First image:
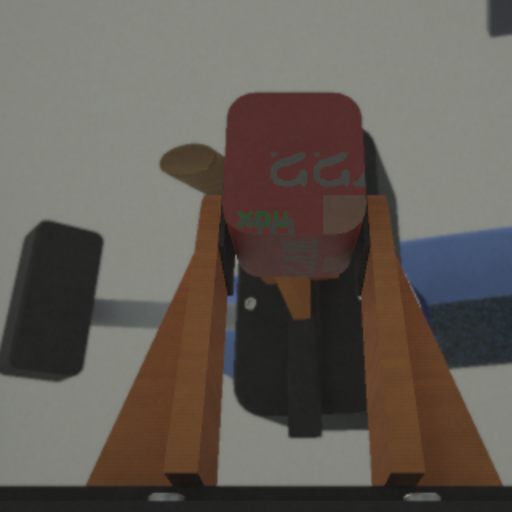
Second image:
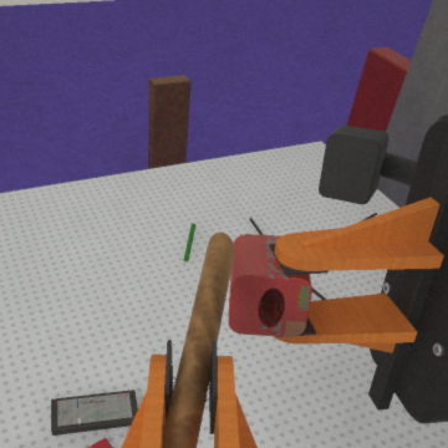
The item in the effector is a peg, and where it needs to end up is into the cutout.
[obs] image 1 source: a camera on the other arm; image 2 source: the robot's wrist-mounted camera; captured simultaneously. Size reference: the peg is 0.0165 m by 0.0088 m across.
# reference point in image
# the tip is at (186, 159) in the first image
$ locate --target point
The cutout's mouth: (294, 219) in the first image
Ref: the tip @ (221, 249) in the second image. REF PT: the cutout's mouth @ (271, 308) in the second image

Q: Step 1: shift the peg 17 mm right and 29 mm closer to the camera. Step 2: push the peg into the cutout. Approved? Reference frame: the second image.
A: Not yet. That move goes the wrong way. Tilt the peg's tail end 7° right and 19° closer to the camera, pivoting on its tip. Shift the peg 17 mm right and 29 mm farther from the camera. Then push it straight in.
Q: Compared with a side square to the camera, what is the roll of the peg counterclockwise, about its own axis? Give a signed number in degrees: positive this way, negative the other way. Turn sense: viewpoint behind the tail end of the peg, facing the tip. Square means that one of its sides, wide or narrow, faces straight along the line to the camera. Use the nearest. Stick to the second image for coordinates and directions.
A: 7
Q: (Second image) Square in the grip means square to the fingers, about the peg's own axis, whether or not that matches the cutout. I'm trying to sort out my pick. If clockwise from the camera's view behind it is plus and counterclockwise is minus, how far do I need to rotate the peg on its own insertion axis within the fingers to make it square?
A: 2°
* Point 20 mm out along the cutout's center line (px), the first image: (294, 244)
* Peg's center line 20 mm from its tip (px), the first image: (220, 179)
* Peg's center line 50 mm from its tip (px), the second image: (191, 387)
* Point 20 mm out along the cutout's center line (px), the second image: (273, 342)
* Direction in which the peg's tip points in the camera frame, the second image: [0.19, -0.81, 0.55]
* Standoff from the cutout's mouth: 9 mm
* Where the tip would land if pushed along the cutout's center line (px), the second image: (222, 236)
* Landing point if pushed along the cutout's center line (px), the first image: (180, 144)
